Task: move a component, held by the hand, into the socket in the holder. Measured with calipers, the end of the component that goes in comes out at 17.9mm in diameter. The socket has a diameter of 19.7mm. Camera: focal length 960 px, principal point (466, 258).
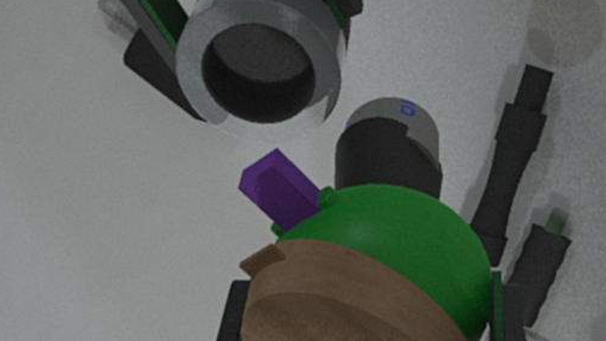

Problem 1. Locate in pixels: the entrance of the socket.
(258, 75)
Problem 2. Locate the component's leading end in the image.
(391, 136)
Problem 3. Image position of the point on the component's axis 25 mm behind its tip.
(385, 216)
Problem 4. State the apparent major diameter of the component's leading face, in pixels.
90
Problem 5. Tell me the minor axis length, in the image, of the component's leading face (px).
75
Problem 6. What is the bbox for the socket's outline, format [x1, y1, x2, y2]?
[204, 25, 313, 121]
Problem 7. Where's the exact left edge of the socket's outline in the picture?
(203, 63)
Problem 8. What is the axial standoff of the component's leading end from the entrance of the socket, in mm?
0.8
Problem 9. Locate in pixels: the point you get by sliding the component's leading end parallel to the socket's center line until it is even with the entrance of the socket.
(392, 133)
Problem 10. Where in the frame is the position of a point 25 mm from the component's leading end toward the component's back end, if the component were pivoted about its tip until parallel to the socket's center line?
(385, 216)
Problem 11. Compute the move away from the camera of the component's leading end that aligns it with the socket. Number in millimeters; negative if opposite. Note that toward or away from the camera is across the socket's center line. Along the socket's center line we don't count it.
-6.5
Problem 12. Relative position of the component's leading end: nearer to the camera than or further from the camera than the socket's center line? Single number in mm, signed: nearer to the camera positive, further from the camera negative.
-6.5
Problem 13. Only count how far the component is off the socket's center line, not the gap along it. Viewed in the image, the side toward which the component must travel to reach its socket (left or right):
Left
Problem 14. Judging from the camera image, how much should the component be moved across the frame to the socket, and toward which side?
25.9 mm toward the left
